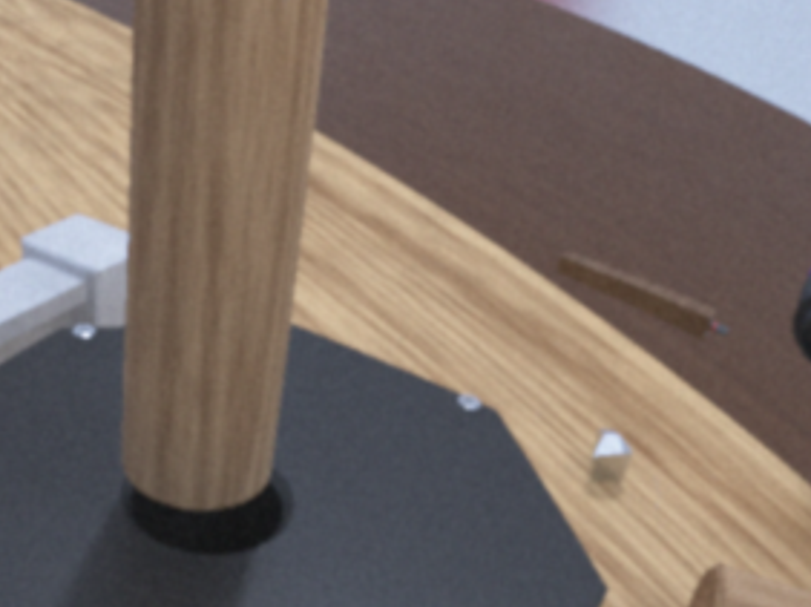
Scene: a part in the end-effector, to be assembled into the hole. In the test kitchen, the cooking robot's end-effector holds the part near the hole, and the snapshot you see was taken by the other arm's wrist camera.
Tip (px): [196, 468]
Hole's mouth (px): [207, 495]
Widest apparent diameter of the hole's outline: 154 px
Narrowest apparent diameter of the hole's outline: 98 px
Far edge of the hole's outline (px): [211, 449]
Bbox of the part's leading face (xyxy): [131, 430, 260, 509]
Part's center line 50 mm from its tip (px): [214, 236]
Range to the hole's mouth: 20.9 cm
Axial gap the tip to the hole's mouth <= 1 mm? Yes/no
No
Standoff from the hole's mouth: 8.6 mm
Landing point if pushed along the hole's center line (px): [193, 501]
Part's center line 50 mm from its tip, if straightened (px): [214, 236]
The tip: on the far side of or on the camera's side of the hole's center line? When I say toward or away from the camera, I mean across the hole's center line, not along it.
Camera's side
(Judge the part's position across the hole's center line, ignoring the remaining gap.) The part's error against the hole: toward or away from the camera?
Toward
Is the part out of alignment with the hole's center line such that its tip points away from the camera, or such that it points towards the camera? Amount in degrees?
0°
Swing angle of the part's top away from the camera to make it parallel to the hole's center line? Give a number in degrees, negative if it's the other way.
0
